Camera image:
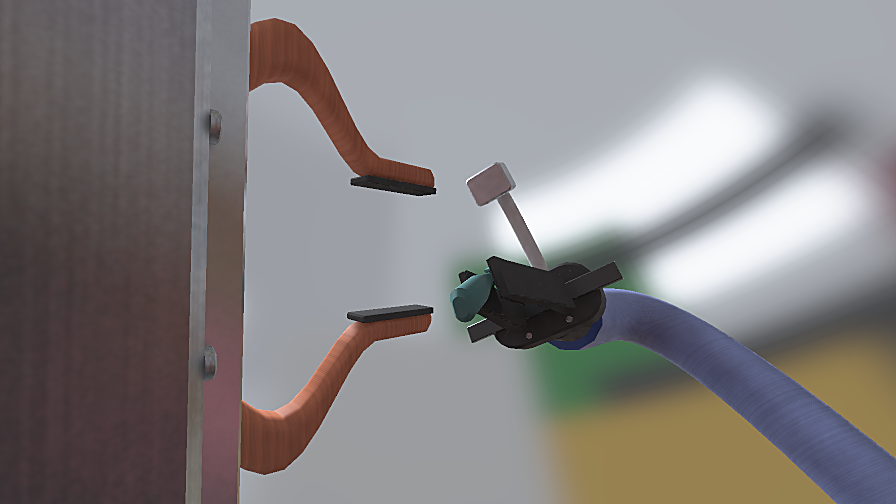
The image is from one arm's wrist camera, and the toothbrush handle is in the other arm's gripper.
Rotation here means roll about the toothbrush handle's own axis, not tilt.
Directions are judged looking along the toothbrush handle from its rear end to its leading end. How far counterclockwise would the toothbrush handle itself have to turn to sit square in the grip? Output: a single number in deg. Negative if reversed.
-11

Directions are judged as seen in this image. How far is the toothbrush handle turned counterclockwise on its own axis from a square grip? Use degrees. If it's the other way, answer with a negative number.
-11

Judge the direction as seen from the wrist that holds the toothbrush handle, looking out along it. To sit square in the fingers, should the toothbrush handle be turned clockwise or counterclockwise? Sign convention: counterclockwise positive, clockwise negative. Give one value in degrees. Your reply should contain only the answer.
-11
